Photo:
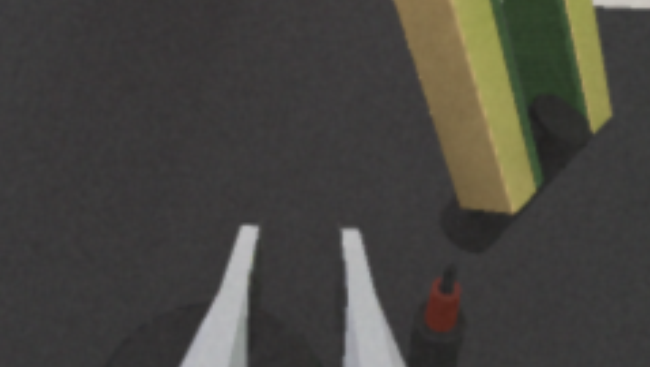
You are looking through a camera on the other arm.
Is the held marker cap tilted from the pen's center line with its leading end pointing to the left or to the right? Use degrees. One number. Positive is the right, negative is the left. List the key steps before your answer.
Leading end at (464, 229)
30 mm back along its center line: (553, 130)
If it were straight, that would be at (485, 125)
The difference has a component of 67.9 px to the right
At about 5.72 px/mm, that's 67.9 / 5.72 = 11.9 mm
Its upper end leans asin(11.9 / 30) = 23° that way, so its leading end points to the left
Answer: -23

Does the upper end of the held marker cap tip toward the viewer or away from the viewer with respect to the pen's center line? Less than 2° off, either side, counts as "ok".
Away

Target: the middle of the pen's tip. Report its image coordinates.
(450, 267)

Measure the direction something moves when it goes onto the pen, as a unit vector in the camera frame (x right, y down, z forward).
[0.03, 0.62, 0.78]

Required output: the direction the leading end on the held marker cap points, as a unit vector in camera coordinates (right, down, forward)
[-0.39, 0.60, 0.70]

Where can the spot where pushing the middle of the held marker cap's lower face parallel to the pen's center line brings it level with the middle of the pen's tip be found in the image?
(455, 270)
